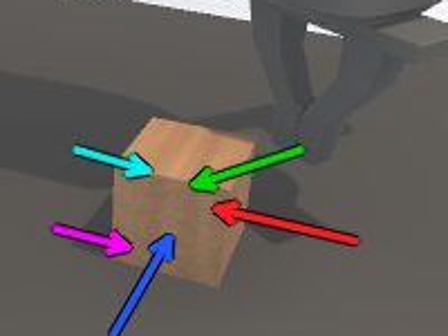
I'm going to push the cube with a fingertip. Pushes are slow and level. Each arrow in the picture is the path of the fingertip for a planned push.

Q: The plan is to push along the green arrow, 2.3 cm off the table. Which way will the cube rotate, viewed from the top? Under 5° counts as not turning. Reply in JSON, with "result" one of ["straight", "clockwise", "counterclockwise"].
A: {"result": "clockwise"}
